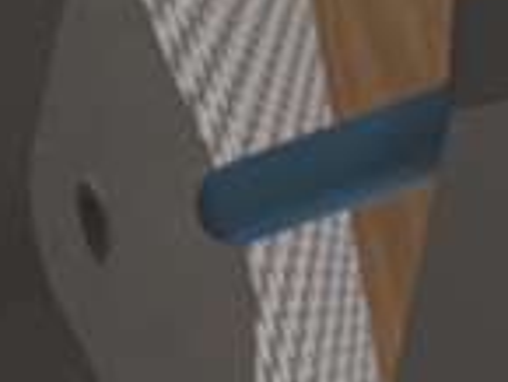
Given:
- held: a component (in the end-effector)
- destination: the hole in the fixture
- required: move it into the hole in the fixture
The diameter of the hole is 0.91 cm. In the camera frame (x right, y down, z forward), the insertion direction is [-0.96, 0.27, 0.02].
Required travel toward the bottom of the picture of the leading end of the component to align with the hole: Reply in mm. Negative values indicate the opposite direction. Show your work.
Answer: Leading end at (200, 217), hole at (96, 220)
Gap along the axis ≈ 11.6 mm
Pushed straight in, it lands at (87, 248)
Its miss has a component of 24.8 px toward the bottom of the picture
Scale that way ≈ 10.02 px/mm
Offset = 24.8 / 10.02 = 2.5 mm
So: -2.5

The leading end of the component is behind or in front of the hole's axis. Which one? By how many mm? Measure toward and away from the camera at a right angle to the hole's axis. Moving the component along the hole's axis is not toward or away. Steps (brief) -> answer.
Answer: Leading end at (200, 217), hole at (96, 220)
Gap along the axis ≈ 11.6 mm
Pushed straight in, it lands at (87, 248)
Its miss has a component of 14.7 px toward the viewer
Scale that way ≈ 3.14 px/mm
Offset = 14.7 / 3.14 = 4.7 mm
So: 4.7 mm in front

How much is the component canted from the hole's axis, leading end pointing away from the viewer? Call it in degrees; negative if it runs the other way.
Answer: +3

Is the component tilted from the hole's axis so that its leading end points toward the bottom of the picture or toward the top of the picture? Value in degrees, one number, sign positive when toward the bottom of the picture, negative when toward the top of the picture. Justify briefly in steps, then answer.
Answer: Leading end at (200, 217)
20 mm back along its center line: (388, 148)
If it were straight, that would be at (394, 164)
The difference has a component of 17.2 px toward the top of the picture
At about 10.25 px/mm, that's 17.2 / 10.25 = 1.7 mm
Its back end leans asin(1.7 / 20) = 5° that way, so its leading end points toward the bottom of the picture
So: +5

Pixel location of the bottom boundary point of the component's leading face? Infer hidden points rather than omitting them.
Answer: (206, 236)

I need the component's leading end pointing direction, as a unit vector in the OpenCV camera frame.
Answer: [-0.93, 0.35, 0.06]

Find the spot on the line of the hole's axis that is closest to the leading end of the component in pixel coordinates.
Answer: (205, 190)
